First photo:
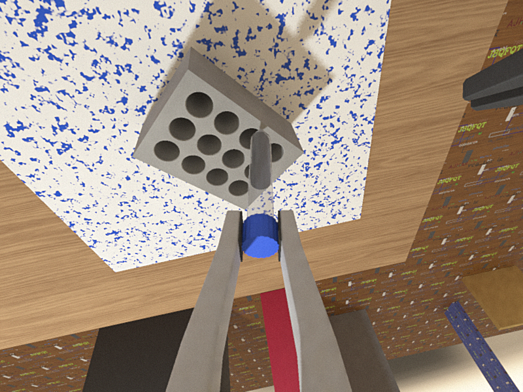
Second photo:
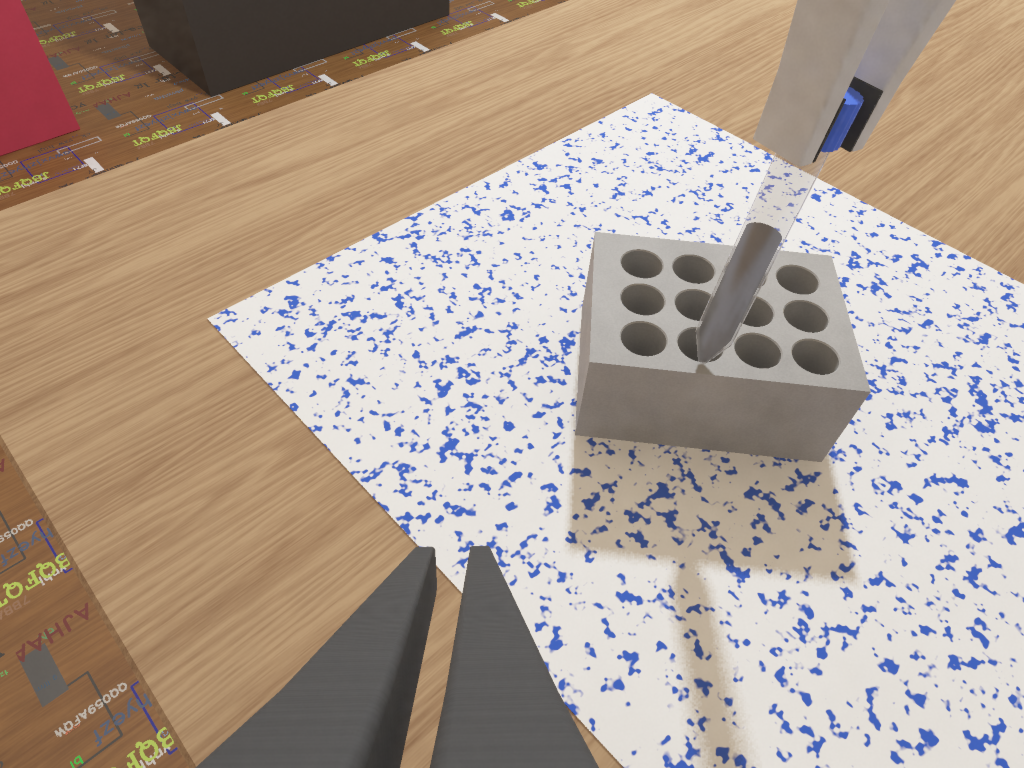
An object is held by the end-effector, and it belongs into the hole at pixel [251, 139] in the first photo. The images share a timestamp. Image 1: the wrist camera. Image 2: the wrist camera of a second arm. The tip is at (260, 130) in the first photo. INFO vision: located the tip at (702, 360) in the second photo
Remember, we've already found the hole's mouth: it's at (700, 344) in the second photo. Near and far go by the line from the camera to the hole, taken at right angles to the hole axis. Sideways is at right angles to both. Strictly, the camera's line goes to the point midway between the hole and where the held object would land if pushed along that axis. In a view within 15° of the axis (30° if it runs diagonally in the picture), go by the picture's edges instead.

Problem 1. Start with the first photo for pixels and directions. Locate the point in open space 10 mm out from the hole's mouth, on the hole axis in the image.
(252, 146)

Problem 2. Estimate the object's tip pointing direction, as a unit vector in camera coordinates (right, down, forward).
[-0.01, -0.70, 0.72]

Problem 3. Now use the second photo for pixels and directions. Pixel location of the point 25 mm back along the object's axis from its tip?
(727, 308)

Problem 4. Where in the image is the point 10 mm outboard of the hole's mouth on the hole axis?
(707, 326)

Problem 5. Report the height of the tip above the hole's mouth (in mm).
2

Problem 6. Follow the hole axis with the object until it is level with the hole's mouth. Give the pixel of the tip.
(701, 363)

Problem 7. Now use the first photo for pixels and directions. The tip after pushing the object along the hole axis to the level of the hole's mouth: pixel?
(260, 129)

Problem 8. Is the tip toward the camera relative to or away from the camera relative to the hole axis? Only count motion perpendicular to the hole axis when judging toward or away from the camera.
Toward

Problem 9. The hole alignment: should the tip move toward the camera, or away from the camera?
Away

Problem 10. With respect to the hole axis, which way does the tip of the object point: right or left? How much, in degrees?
8.4° right

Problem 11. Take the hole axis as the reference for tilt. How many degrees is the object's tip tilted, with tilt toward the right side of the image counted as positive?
8.4°

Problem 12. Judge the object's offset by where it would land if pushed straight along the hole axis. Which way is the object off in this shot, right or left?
It's off to the right.
